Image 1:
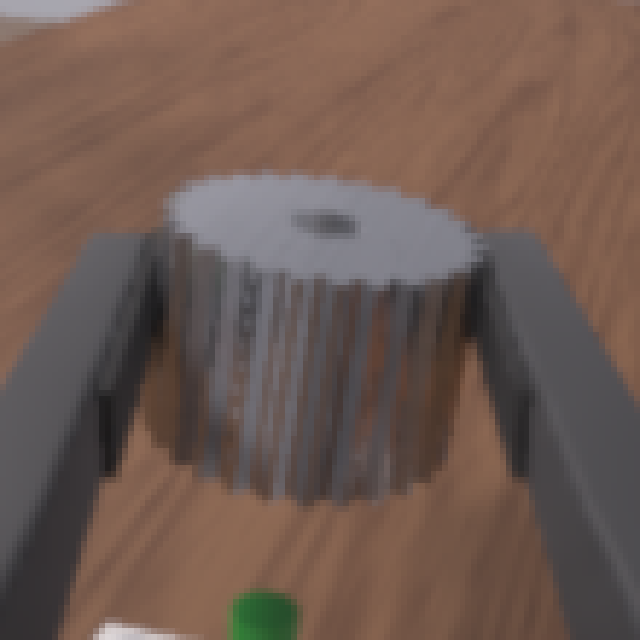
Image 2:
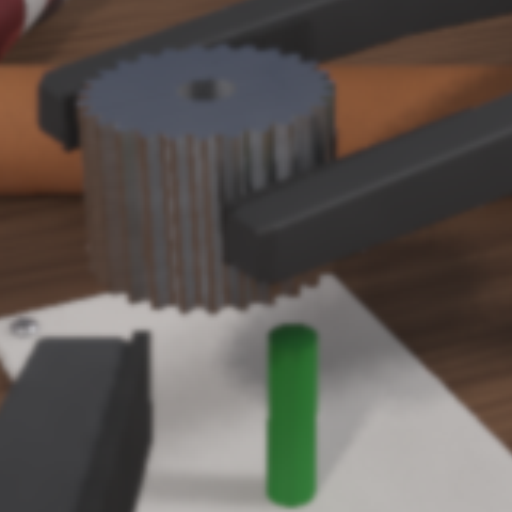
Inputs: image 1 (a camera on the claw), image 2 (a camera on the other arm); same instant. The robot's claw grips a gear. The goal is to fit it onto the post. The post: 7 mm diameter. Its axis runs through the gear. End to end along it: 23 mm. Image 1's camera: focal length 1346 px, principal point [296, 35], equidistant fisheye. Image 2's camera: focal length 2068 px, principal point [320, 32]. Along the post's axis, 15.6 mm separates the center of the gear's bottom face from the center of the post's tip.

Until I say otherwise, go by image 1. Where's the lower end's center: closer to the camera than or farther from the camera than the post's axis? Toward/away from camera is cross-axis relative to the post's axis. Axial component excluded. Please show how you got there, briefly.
Image 1: lower end at [296, 428], post at [265, 609]
Image 2: lower end at [215, 256], post at [292, 336]
Let g be the gap along the axis, d the offset away from image 1's camera, and s the offset to the right in image 1
s ≈ 2.1 mm
In image 1 it looks 19.3 mm out along the axis: 0.82 g + 0.58 d - 0.01 s = 19.3
In image 2 it looks 10.2 mm out along the axis: 0.85 g - 0.34 d + 0.4 s = 10.2
Solving: g = 15.5 mm, d = 11.3 mm
Answer: farther
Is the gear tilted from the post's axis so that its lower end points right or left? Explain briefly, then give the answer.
Lower end at [296, 428]
20 mm back along its center line: [321, 253]
If it were straight, that would be at [306, 251]
The difference has a component of 15.5 px right
At about 10.01 px/mm, that's 15.5 / 10.01 = 1.5 mm
Its rear end leans asin(1.5 / 20) = 4° that way, so its lower end points left
Answer: left
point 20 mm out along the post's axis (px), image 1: [274, 441]
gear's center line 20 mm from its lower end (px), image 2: [207, 112]
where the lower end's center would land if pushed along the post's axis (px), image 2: [216, 359]
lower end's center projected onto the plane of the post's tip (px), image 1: [288, 551]
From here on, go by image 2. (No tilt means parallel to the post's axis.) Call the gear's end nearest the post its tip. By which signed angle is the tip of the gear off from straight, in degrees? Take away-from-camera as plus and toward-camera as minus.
-4°
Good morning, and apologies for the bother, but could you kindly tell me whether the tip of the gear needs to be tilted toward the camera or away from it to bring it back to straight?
Away
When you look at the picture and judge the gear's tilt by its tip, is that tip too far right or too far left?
The tip is too far right.
